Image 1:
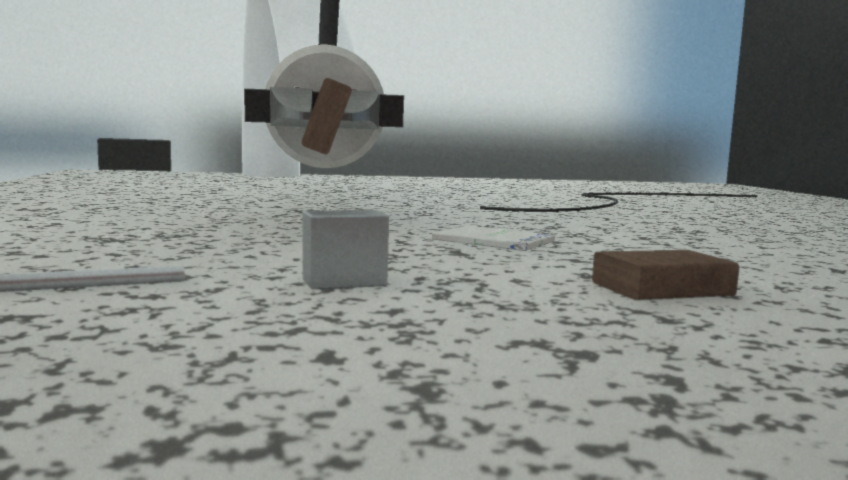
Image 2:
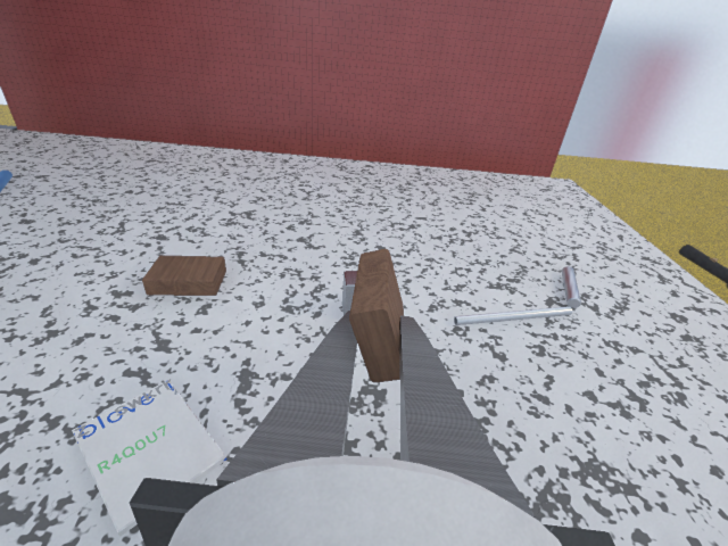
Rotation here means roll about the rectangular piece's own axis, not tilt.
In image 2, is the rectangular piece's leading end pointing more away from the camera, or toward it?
away

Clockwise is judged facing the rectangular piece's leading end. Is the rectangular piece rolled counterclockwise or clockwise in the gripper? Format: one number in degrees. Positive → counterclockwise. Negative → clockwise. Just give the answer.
-19

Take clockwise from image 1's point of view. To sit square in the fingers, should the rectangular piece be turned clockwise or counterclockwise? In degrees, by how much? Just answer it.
19° counterclockwise

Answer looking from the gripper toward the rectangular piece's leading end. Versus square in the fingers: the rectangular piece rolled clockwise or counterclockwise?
counterclockwise

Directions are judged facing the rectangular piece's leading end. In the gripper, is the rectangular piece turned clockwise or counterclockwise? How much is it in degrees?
19° clockwise
